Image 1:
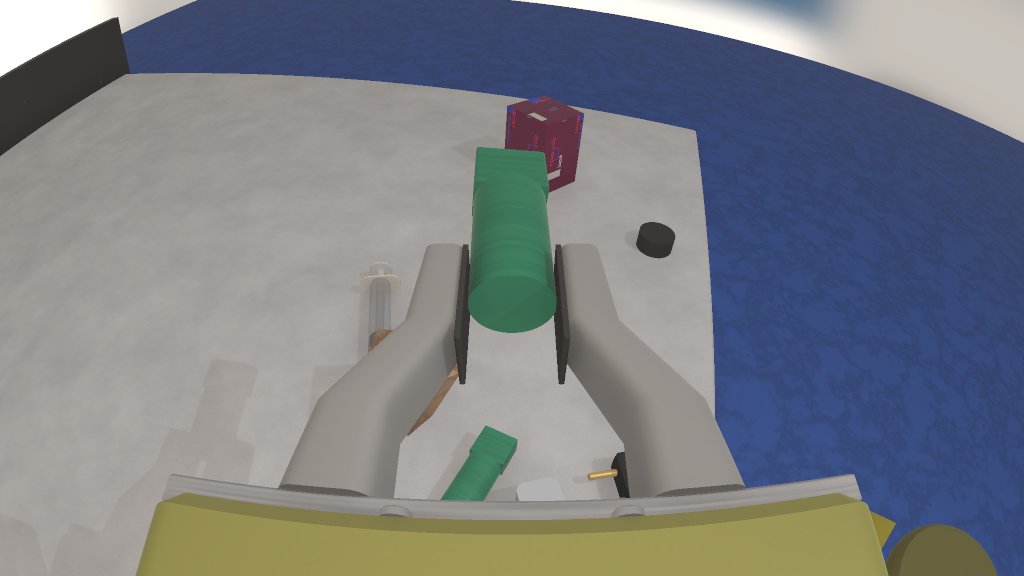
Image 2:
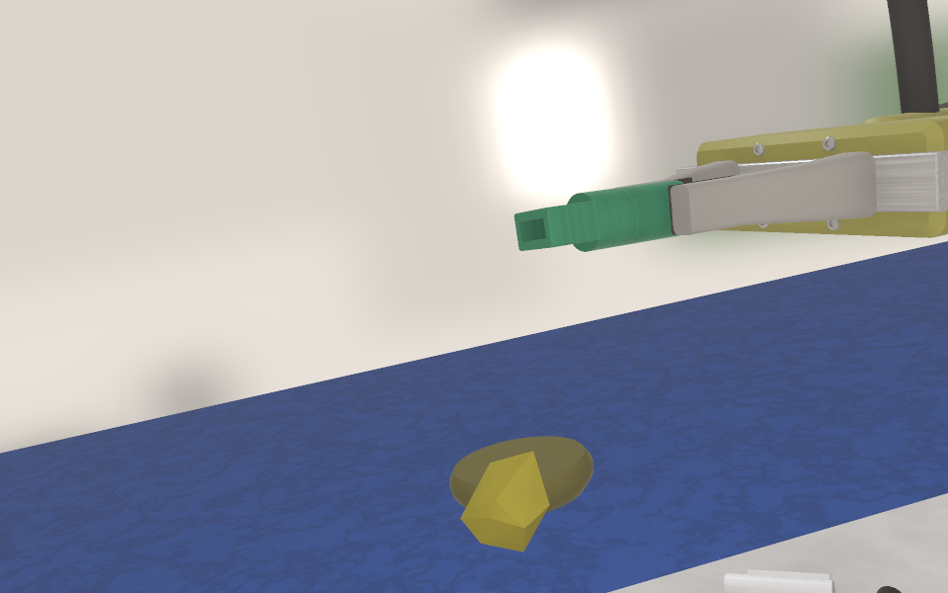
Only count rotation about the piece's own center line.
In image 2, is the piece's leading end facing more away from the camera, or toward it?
Toward
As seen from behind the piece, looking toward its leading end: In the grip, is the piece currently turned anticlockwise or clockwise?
Clockwise
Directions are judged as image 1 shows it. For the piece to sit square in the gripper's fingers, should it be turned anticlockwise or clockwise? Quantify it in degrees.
Anticlockwise, 6.0 degrees
